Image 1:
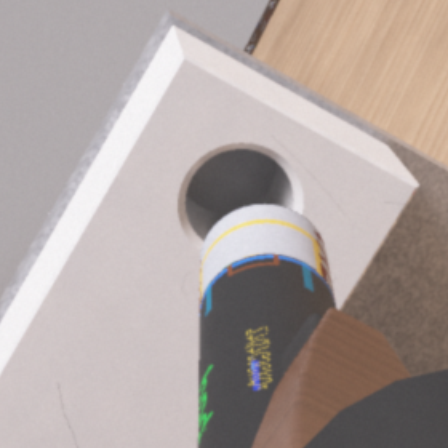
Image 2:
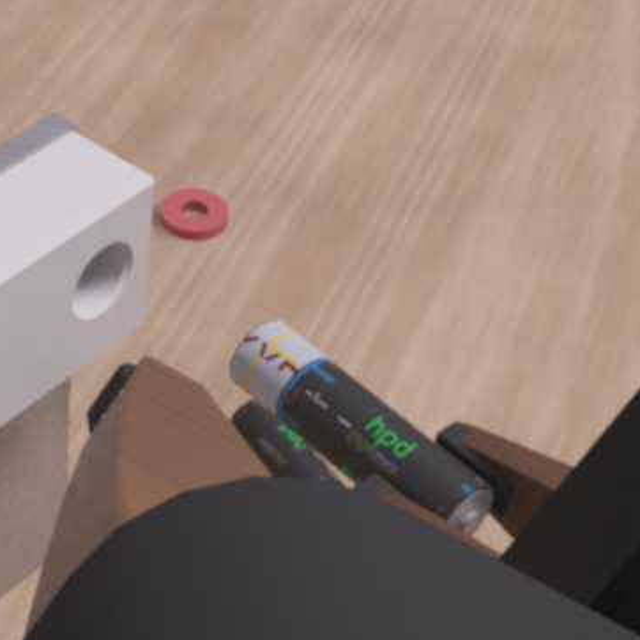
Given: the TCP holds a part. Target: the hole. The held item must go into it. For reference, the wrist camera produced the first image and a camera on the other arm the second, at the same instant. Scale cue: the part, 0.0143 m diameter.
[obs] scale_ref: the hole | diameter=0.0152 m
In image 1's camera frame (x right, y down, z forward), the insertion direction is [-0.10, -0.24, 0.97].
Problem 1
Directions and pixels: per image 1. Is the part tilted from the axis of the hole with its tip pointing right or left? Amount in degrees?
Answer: 7° right
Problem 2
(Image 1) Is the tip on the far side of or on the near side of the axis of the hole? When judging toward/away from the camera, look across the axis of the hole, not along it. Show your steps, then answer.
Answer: Image 1: tip at (263, 260), hole at (240, 204)
Image 2: tip at (256, 351), hole at (103, 280)
Let g be the gap along the axis, d the offset away from image 1's camera, and s the offset to the right in image 1
s ≈ 0.3 mm
In image 1 it looks 6.8 mm out along the axis: 0.31 g + 0.95 d = 6.8
In image 2 it looks 30.9 mm out along the axis: 0.87 g + 0.08 d + 0.49 s = 30.9
Solving: g = 35.8 mm, d = -4.5 mm
So: near side
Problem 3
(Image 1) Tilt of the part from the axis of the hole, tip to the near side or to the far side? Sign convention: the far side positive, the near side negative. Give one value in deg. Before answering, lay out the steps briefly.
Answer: If it were straight, the part would be seen about 21° from end-on
It's seen about 27° from end-on
Its back end leans 27 - 21 = 6° to the far side, so its tip points to the near side
So: -6
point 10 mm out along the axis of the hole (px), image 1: (248, 226)
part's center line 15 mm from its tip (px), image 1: (268, 325)
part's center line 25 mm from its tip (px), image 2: (355, 431)
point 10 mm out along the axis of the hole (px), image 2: (140, 305)
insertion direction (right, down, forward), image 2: [-0.69, -0.44, 0.57]
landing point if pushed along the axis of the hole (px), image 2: (114, 261)
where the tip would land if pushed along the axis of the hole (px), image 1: (232, 174)
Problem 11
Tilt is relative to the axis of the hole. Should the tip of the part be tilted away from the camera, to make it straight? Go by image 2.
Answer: No
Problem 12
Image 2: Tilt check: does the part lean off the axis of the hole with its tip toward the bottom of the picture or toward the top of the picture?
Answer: up
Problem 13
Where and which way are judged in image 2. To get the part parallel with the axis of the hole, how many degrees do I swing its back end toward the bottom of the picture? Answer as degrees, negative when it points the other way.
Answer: -6
